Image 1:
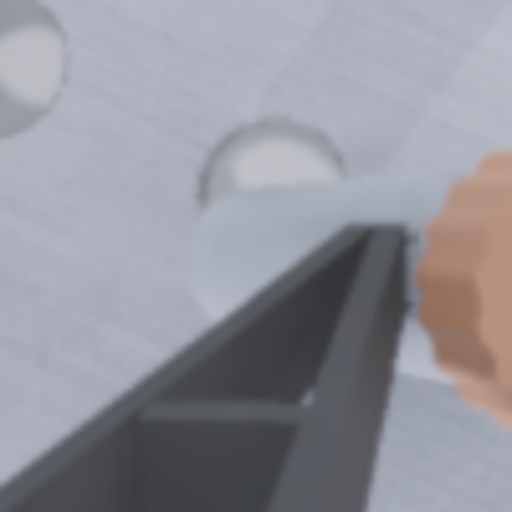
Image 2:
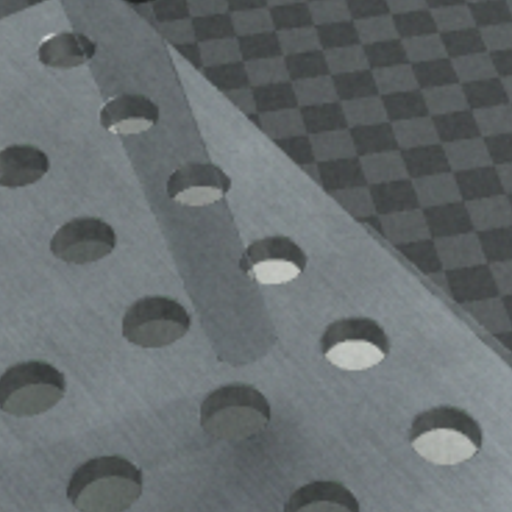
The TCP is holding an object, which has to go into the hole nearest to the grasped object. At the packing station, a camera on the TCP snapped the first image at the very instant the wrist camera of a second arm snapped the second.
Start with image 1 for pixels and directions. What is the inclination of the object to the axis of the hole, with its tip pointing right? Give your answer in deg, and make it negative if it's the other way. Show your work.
Tip at (256,259)
50 mm back along its center line: (399,271)
If it were straight, that would be at (180,256)
The difference has a component of 216.7 px right
At about 14.55 px/mm, that's 216.7 / 14.55 = 14.9 mm
Its rear end leans asin(14.9 / 50) = 17° that way, so its tip points left
Answer: -17
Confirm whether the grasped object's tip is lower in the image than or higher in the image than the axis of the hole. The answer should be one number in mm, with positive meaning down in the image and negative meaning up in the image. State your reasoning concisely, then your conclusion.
Tip at (256,259), hole at (271,191)
Gap along the axis ≈ 13.4 mm
Pushed straight in, it lands at (270,260)
Its miss has a component of 68.2 px down in the image
Scale that way ≈ 10.39 px/mm
Offset = 68.2 / 10.39 = 6.6 mm
Answer: 6.6
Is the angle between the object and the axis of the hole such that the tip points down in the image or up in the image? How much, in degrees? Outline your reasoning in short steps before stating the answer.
Tip at (256,259)
50 mm back along its center line: (399,271)
If it were straight, that would be at (180,256)
The difference has a component of 14.5 px down in the image
At about 14.66 px/mm, that's 14.5 / 14.66 = 1.0 mm
Its rear end leans asin(1.0 / 50) = 1° that way, so its tip points up in the image
Answer: 1° up
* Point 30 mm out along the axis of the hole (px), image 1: (236,179)
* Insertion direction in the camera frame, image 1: [-0.06, 0.17, 0.98]
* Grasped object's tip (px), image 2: (246,345)
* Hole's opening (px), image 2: (234,410)
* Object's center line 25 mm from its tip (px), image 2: (204,243)
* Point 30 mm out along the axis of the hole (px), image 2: (222,309)
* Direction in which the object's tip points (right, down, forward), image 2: [0.25, 0.68, 0.69]
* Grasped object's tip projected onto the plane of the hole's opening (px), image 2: (251,388)
